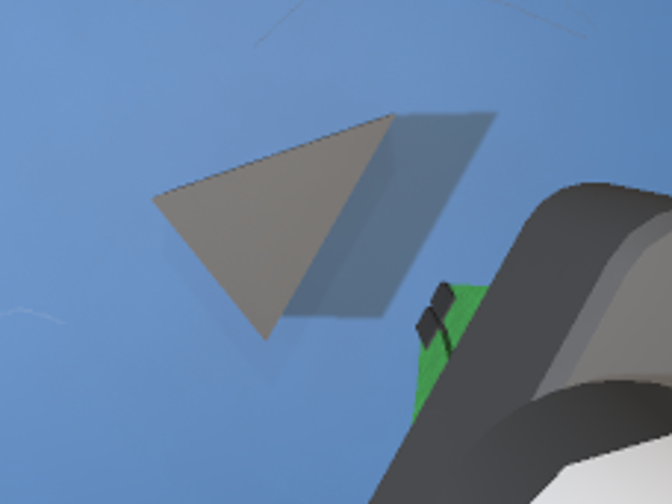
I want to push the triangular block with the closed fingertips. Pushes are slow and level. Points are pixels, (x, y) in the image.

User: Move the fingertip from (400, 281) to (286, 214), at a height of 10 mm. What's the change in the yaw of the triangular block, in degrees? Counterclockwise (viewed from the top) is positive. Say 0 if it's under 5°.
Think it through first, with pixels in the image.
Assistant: In the image, it goes mostly left.
The center of mass is at (274, 211).
The push's line passes through the center of mass.
Pushing left, through the center of mass, slides it with almost no turn.
Answer: 0
